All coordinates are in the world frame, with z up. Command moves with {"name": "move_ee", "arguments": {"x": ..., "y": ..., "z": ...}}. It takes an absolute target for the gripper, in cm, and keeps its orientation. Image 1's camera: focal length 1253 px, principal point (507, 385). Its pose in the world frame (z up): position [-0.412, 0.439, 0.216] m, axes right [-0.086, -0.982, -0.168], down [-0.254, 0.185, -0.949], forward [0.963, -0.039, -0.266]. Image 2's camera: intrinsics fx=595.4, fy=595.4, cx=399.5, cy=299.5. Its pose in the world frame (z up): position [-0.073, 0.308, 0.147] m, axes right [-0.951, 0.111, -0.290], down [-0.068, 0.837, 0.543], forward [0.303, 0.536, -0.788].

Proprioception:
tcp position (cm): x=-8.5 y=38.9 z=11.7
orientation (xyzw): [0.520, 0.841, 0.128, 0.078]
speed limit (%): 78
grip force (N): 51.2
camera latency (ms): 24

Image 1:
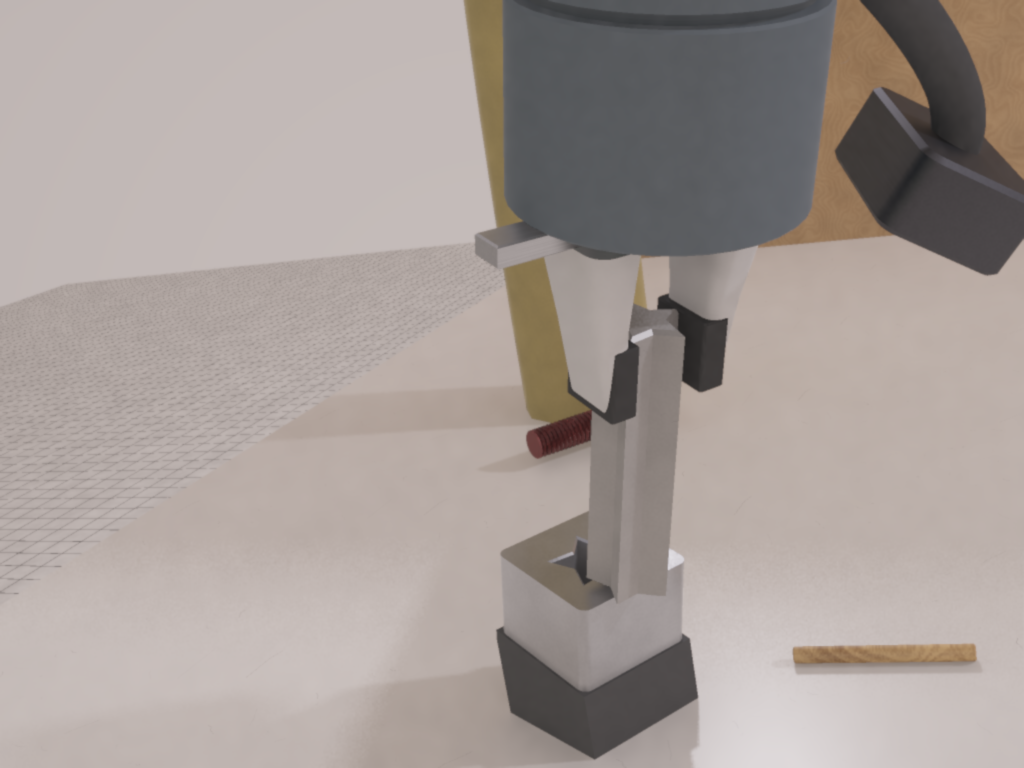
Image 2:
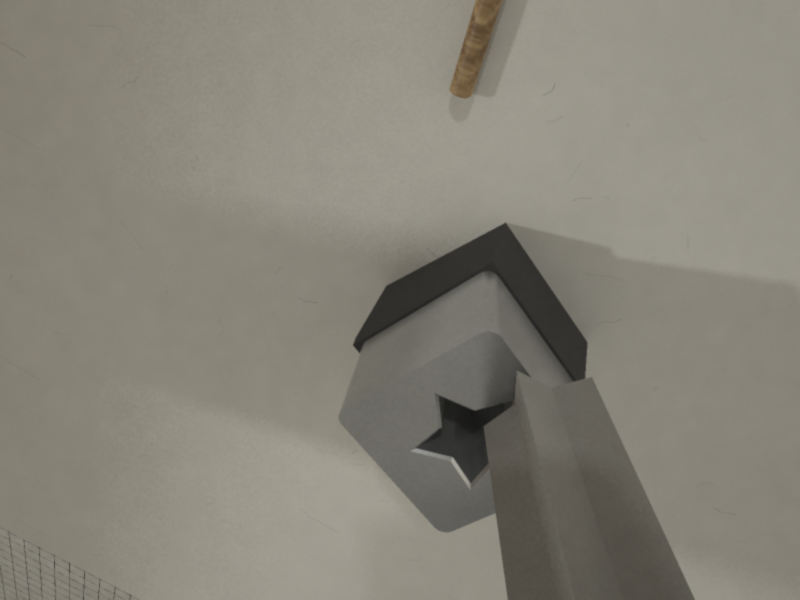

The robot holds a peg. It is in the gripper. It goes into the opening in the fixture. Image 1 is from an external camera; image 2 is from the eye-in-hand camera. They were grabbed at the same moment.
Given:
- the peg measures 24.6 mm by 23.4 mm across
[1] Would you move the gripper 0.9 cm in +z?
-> {"name": "move_ee", "arguments": {"x": -8.5, "y": 38.9, "z": 12.6}}
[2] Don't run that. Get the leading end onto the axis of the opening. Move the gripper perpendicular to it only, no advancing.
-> {"name": "move_ee", "arguments": {"x": -7.0, "y": 39.7, "z": 12.1}}
